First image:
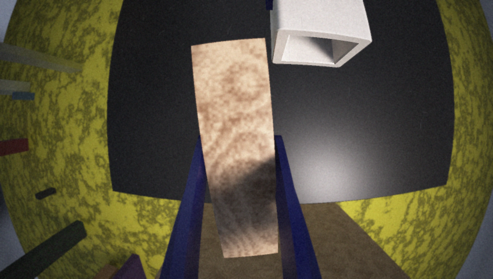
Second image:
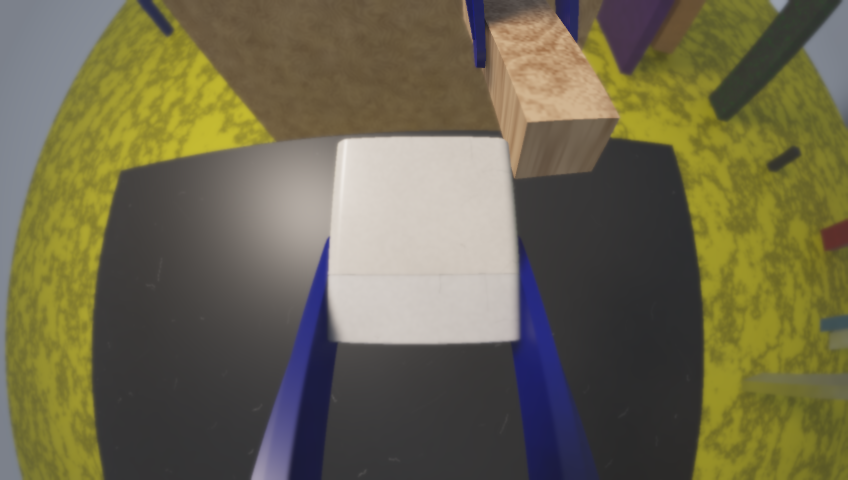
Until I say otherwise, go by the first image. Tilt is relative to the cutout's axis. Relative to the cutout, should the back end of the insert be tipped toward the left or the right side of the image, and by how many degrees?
Toward the left side, 4 degrees
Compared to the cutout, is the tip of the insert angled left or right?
Left.
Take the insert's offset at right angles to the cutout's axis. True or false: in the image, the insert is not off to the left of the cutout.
False
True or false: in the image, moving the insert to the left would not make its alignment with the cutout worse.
False
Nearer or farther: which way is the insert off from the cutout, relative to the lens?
Nearer
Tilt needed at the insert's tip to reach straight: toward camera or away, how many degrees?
Away, 10°
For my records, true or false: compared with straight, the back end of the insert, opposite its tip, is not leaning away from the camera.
False
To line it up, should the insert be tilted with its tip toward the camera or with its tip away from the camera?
Tilt it 10° with its tip away from the camera.
